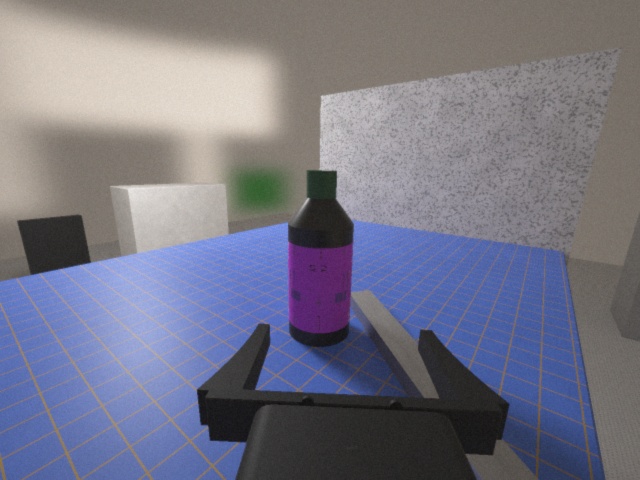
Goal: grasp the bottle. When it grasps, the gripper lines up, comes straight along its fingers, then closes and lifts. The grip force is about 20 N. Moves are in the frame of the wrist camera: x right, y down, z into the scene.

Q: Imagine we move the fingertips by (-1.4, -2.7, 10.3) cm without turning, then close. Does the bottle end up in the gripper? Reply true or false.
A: true

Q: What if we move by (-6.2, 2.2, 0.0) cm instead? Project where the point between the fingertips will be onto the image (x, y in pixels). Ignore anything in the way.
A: (241, 372)

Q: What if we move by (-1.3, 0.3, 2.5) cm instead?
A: (321, 328)
